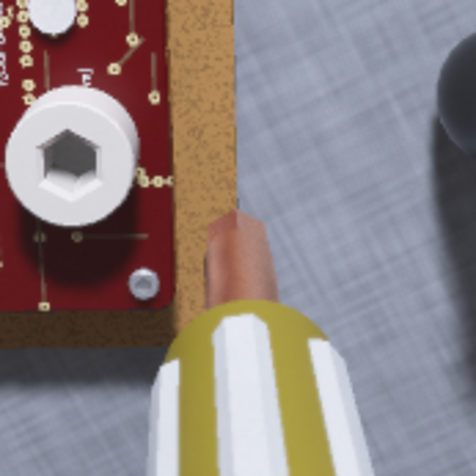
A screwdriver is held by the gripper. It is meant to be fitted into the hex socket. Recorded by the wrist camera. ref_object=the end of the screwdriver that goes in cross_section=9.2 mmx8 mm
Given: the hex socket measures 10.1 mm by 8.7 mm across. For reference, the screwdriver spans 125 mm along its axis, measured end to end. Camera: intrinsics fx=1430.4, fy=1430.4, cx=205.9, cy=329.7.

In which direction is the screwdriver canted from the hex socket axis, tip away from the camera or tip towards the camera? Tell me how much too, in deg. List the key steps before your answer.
Tip at (236, 238)
50 mm back along its center line: (250, 384)
If it were straight, that would be at (230, 385)
The difference has a component of 5.7 px towards the camera
At about 8.6 px/mm, that's 5.7 / 8.6 = 0.7 mm
Its back end leans asin(0.7 / 50) = 1° that way, so its tip points away from the camera
=> Away, 1°

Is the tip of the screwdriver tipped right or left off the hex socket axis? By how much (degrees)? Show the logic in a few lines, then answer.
Tip at (236, 238)
50 mm back along its center line: (250, 384)
If it were straight, that would be at (230, 385)
The difference has a component of 19.8 px right
At about 9.33 px/mm, that's 19.8 / 9.33 = 2.1 mm
Its back end leans asin(2.1 / 50) = 2° that way, so its tip points left
=> Left, 2°

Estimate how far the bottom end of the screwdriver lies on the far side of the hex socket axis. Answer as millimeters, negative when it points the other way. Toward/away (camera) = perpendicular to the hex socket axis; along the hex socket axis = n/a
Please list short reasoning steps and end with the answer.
Tip at (236, 238), hex socket at (69, 165)
Gap along the axis ≈ 37.9 mm
Pushed straight in, it lands at (239, 165)
Its miss has a component of 41.9 px towards the camera
Scale that way ≈ 5.89 px/mm
Offset = 41.9 / 5.89 = 7.1 mm
=> -7.1

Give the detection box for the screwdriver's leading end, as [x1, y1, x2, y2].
[211, 212, 260, 263]

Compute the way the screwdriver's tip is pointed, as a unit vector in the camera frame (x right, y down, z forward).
[-0.01, -0.37, 0.93]

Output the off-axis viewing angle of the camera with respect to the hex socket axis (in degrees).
17°
